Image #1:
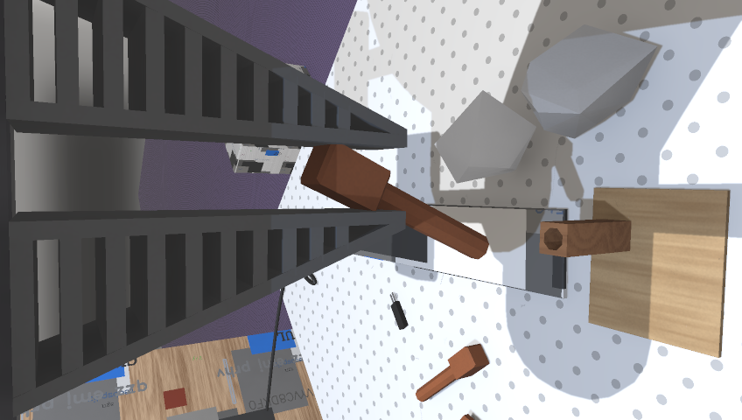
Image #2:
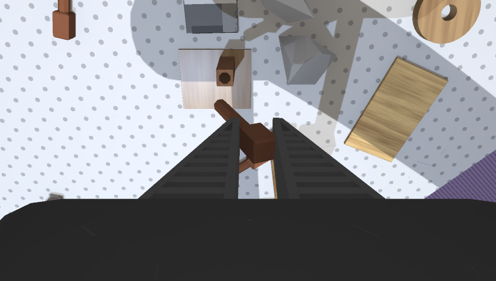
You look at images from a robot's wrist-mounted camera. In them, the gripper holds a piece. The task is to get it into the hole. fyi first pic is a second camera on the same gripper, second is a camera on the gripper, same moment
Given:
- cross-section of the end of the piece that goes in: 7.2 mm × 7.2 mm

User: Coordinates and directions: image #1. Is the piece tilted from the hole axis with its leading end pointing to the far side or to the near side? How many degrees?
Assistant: Far side, 4°
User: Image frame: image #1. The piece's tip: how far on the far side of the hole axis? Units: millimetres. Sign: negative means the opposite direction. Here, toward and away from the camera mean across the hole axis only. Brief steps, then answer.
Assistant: Image #1: leading end at (478, 247), hole at (553, 239)
Image #2: leading end at (220, 105), hole at (224, 78)
Let g be the gap along the axis, d the offset away from image #1's camera, and s the offset downward in image #1
s ≈ 1.0 mm
In image #1 it looks 21.0 mm out along the axis: 0.62 g + 0.78 d = 21.0
In image #2 it looks 15.6 mm out along the axis: 0.3 g - 0.88 d + 0.37 s = 15.6
Solving: g = 38.9 mm, d = -4.0 mm
So: -4.0
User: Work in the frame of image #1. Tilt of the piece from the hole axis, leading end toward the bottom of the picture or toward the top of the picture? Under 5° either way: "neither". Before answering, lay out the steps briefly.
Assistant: Leading end at (478, 247)
50 mm back along its center line: (345, 177)
If it were straight, that would be at (329, 258)
The difference has a component of 79.9 px toward the top of the picture
At about 4.04 px/mm, that's 79.9 / 4.04 = 19.8 mm
Its rear end leans asin(19.8 / 50) = 23° that way, so its leading end points toward the bottom of the picture
So: Down
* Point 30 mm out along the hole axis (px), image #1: (490, 243)
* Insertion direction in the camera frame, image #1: [0.85, -0.02, 0.53]
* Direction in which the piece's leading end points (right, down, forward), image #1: [0.77, 0.39, 0.51]
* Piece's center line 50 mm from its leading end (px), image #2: (257, 142)
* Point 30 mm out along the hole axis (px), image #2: (221, 93)
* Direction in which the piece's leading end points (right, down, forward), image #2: [-0.40, -0.42, 0.81]
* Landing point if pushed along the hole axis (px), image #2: (224, 84)
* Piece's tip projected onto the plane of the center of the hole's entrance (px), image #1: (563, 241)
